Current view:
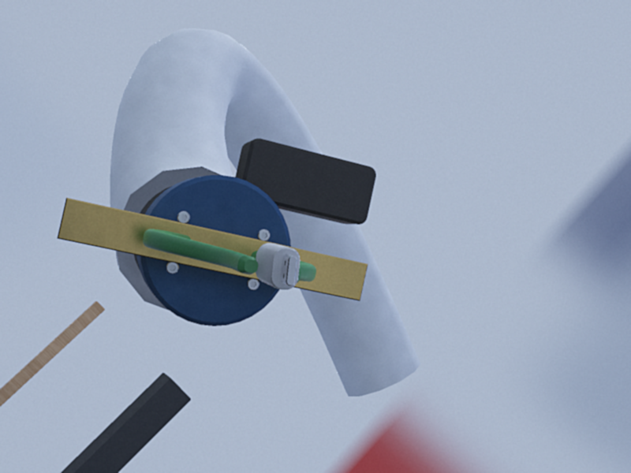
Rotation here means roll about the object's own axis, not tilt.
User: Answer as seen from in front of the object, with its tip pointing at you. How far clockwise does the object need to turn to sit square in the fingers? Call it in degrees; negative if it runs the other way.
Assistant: 6.4
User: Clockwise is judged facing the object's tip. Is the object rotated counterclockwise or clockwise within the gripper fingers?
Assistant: Counterclockwise
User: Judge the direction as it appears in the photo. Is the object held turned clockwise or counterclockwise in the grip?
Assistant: Counterclockwise
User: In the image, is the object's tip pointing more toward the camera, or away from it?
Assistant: Toward
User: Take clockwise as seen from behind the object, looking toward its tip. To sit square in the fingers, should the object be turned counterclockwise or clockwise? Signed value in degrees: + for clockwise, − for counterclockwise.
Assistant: -6.4
